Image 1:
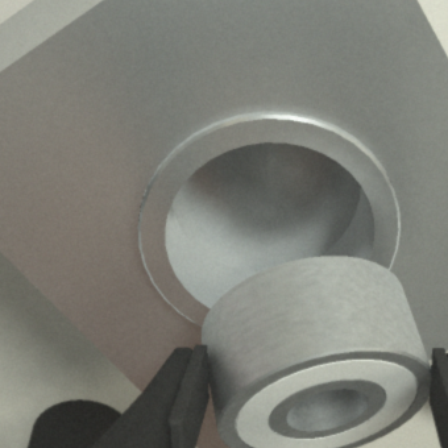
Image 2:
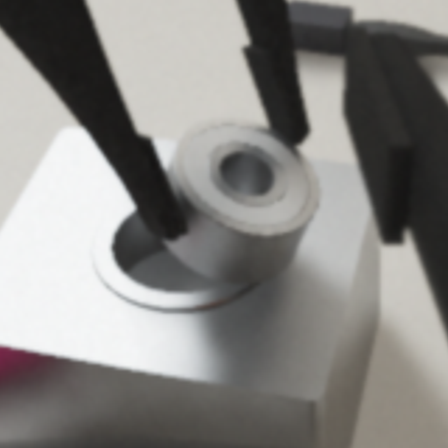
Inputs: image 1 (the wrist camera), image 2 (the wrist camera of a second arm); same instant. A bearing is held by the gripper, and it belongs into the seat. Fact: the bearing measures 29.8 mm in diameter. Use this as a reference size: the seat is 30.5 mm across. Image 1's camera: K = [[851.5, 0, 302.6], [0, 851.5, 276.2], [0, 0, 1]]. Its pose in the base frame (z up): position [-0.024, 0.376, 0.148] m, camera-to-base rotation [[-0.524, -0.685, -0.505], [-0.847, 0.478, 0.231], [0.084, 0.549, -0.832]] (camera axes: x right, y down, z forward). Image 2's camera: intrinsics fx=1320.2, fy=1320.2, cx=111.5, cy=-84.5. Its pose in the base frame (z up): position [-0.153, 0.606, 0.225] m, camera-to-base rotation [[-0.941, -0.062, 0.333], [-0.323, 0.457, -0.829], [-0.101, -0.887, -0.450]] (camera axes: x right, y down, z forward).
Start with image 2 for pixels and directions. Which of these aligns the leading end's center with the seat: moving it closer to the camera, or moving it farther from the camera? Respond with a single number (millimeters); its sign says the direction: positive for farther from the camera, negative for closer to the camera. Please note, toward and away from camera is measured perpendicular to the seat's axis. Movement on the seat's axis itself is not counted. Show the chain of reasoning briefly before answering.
Image 2: leading end at (226, 222), seat at (182, 241)
Image 1: leading end at (304, 321), seat at (271, 238)
Let g be the gap along the axis, d the offset away from image 2's camera, and s the offset to the right in image 2
s ≈ 9.1 mm
In image 2 it looks 3.0 mm out along the axis: 0.76 g + 0.65 d - 0.01 s = 3.0
In image 1 it looks 12.3 mm out along the axis: 0.51 g - 0.62 d + 0.59 s = 12.3
Solving: g = 8.0 mm, d = -4.6 mm
So: 4.6
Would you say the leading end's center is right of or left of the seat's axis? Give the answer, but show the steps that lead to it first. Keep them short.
Leading end at (226, 222), seat at (182, 241)
Gap along the axis ≈ 8.0 mm
Pushed straight in, it lands at (228, 253)
Its miss has a component of 44.3 px right
Scale that way ≈ 4.89 px/mm
Offset = 44.3 / 4.89 = 9.1 mm
So: right
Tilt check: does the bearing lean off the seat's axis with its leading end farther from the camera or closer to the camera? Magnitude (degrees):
farther, 11 degrees
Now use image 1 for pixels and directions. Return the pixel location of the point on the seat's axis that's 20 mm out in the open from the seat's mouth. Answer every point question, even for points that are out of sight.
(279, 320)
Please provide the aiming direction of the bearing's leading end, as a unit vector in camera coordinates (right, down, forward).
[-0.22, -0.79, 0.58]
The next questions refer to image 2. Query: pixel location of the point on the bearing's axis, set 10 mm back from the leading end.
(240, 189)
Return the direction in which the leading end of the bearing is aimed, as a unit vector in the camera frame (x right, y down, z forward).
[-0.23, 0.77, 0.59]
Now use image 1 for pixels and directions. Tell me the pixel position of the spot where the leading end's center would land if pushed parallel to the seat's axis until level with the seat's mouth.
(299, 289)
